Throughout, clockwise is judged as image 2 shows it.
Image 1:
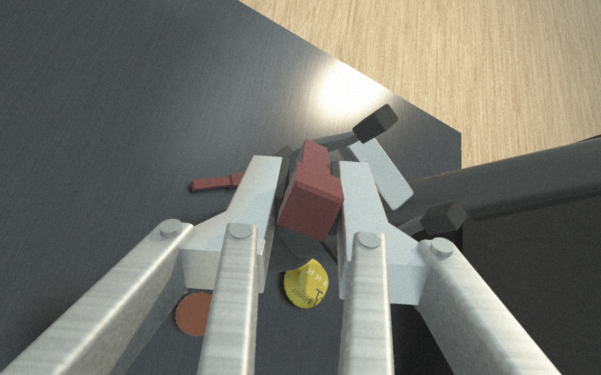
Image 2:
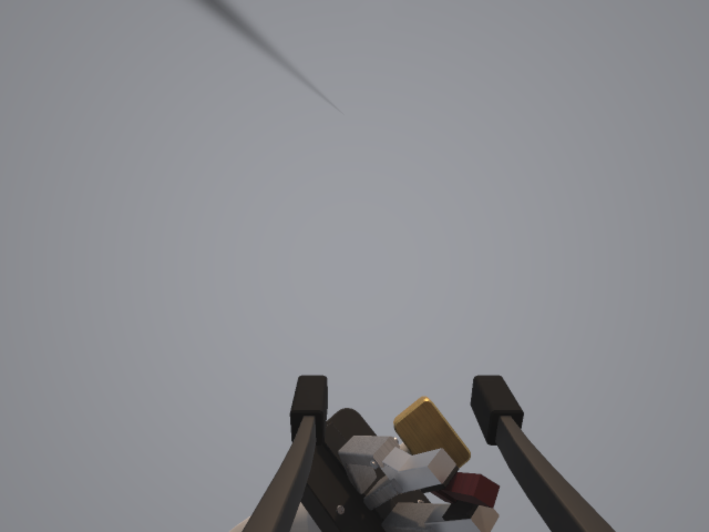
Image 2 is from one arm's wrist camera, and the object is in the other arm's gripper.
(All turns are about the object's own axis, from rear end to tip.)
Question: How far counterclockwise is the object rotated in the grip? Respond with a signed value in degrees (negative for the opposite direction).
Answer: 19.4
